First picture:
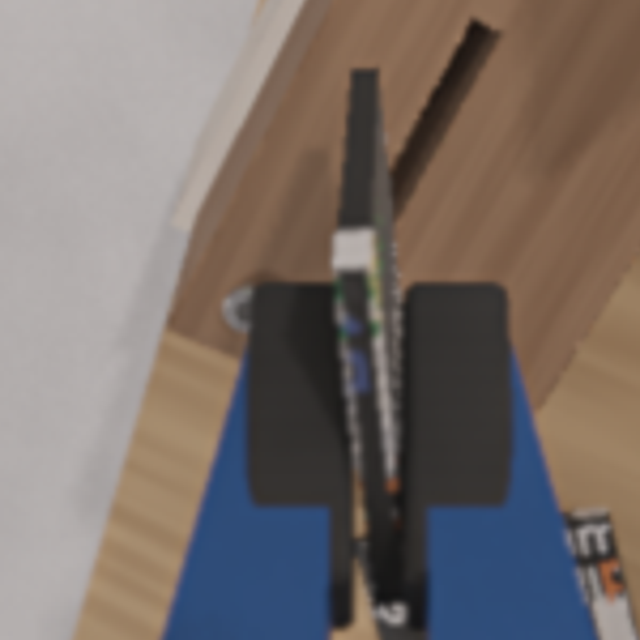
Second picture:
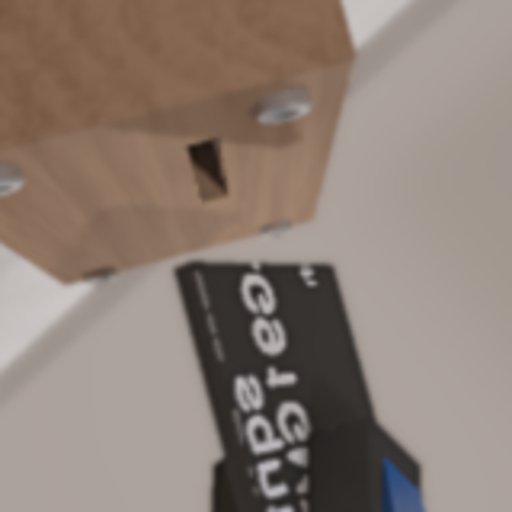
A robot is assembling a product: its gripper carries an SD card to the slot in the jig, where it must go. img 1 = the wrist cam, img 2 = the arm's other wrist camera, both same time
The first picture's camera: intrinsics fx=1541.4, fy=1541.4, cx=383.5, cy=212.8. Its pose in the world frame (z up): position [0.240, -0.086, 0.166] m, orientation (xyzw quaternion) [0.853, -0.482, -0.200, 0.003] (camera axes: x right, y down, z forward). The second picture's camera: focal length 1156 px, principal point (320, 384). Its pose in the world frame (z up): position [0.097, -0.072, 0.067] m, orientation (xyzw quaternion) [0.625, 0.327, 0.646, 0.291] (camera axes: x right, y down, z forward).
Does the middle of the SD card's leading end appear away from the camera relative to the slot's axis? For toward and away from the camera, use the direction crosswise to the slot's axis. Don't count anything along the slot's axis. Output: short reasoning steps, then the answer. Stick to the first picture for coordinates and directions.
The first picture: leading end at (379, 213), slot at (416, 154)
The second picture: leading end at (260, 264), slot at (209, 174)
Let g be the gap along the axis, d the offset away from the first picture's camera, and s the offset to the right in the first picture
s ≈ -3.2 mm
In the first picture it looks 4.3 mm out along the axis: 0.36 g + 0.93 d + 0.03 s = 4.3
In the second picture it looks 8.7 mm out along the axis: 0.98 g - 0.19 d + 0.1 s = 8.7
Solving: g = 9.4 mm, d = 1.1 mm
So: yes

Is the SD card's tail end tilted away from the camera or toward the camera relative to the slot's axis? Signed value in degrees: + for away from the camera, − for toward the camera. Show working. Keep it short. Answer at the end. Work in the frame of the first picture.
If it were straight, the SD card would be seen about 23° from end-on
It's seen about 25° from end-on
Its tail end leans 25 - 23 = 2° away from the camera, so its leading end points toward the camera
So: 2

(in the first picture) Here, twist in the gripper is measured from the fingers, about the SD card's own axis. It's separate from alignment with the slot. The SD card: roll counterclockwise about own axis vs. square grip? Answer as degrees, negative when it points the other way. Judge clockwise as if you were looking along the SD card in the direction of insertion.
5

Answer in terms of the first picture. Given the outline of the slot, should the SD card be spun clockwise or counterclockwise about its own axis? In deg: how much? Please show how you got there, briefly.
Across its leading end, its midline runs from (365, 214) to (392, 212)
Matched to the slot, that would run from (367, 208) to (391, 219)
So it's rolled about 32° counterclockwise
So: 32 degrees clockwise
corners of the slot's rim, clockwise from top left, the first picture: (473, 18), (502, 33), (364, 281), (335, 268)
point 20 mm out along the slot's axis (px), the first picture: (424, 254)
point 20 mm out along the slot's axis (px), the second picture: (267, 386)
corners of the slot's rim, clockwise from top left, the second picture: (186, 146), (219, 137), (228, 197), (202, 203)
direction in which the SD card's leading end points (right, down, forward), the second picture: [-0.27, -0.96, 0.06]
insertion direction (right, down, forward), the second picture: [-0.26, -0.96, 0.02]
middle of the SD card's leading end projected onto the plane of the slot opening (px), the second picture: (232, 162)
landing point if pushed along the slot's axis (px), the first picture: (378, 169)
